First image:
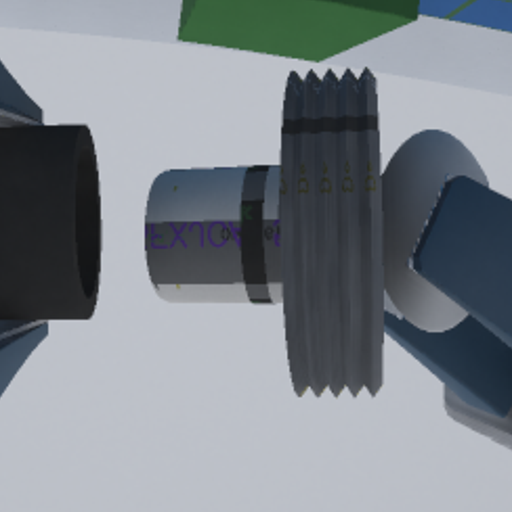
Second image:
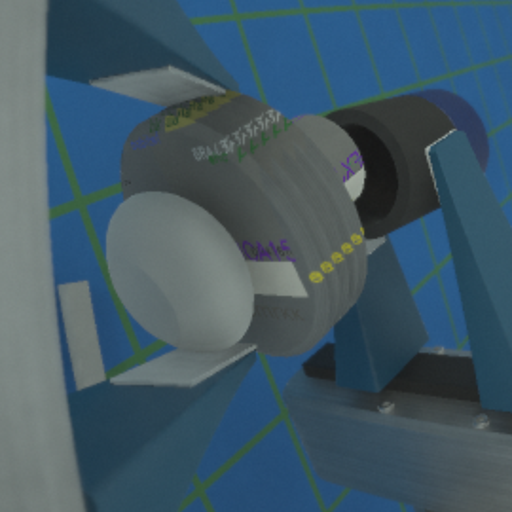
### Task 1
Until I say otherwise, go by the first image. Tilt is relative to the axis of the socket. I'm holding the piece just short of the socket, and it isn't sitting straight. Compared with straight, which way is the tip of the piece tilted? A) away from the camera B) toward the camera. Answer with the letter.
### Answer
A
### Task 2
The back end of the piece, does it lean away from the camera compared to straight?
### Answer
No
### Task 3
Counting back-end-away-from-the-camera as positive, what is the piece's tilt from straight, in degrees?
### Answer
-14.6 degrees
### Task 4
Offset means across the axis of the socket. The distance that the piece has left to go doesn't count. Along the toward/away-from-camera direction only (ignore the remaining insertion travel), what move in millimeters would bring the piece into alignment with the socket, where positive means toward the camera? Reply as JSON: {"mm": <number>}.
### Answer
{"mm": 6.6}
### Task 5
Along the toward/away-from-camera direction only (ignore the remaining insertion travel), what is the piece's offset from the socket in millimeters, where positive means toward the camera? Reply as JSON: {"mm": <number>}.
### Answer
{"mm": -6.6}
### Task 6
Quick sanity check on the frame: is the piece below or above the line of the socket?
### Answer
Below
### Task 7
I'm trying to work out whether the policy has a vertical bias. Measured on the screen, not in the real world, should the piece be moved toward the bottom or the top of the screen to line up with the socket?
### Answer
Top
